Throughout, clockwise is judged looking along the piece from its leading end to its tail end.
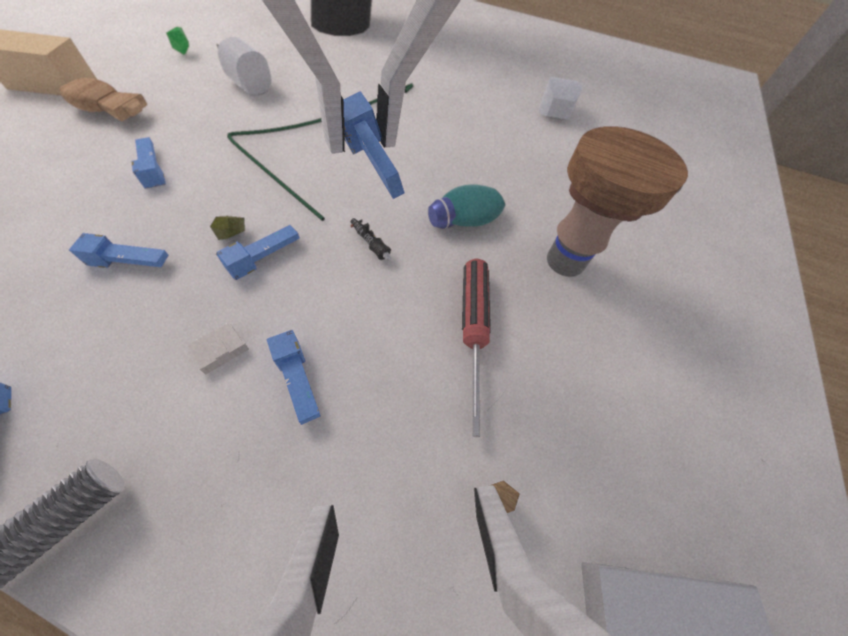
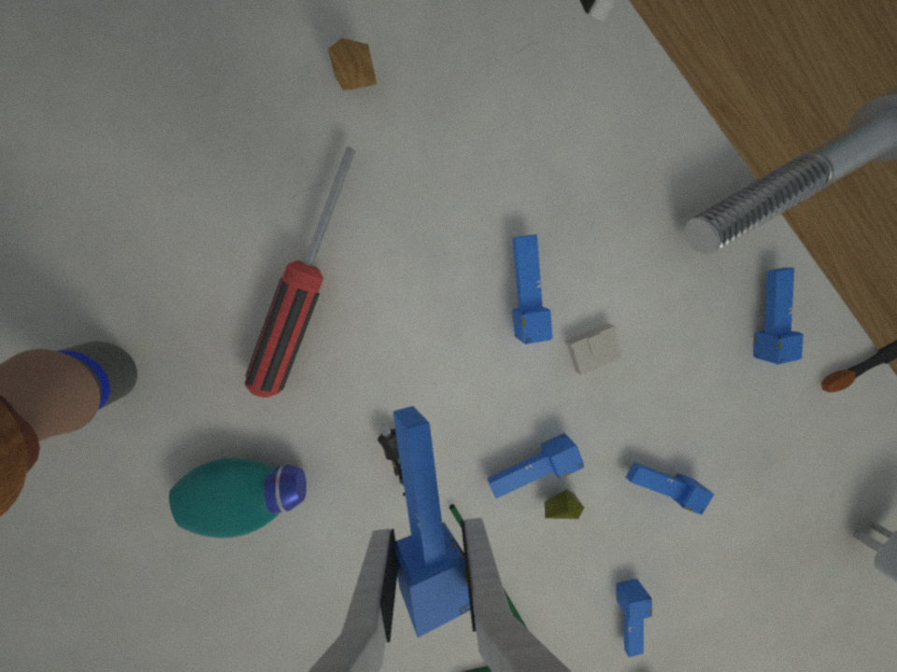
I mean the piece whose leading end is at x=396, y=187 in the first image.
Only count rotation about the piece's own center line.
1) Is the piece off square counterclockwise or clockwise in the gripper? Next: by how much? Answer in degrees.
Counterclockwise, 21 degrees
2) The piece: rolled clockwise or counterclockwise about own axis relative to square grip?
Counterclockwise
